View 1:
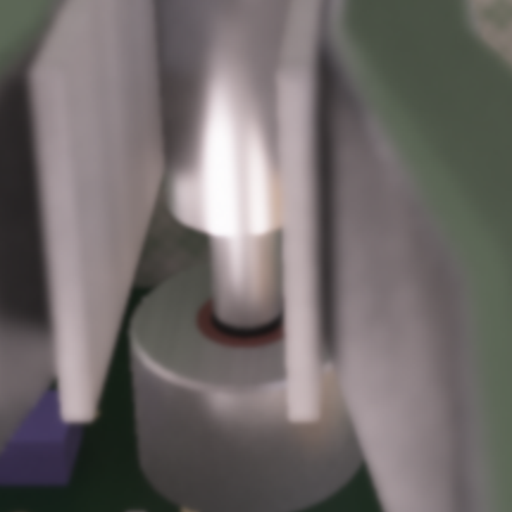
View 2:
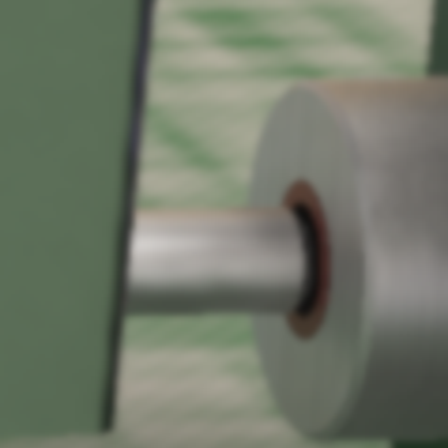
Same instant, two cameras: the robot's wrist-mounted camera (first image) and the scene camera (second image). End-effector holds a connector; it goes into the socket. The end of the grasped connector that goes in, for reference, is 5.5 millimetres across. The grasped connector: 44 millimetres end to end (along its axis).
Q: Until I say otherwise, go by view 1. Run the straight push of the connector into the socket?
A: Yes. It's lined up and straight, so slide it straight in.

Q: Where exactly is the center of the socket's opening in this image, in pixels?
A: (248, 316)

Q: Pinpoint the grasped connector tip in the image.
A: (248, 315)

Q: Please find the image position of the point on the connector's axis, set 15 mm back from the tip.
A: (241, 147)

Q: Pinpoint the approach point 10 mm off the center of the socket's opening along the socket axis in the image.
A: (244, 207)

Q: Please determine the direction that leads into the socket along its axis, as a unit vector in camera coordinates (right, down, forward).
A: [0.00, 0.93, 0.37]

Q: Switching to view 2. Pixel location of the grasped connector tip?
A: (300, 260)

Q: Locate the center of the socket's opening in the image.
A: (303, 260)

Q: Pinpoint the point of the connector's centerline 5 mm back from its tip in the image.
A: (204, 261)

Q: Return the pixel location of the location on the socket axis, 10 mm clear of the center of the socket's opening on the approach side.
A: (112, 263)

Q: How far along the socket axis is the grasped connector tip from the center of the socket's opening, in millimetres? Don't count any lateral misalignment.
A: 0 mm

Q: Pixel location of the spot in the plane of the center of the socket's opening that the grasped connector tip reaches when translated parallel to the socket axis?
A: (303, 260)

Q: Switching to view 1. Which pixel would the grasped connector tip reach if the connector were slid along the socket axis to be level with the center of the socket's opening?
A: (248, 316)
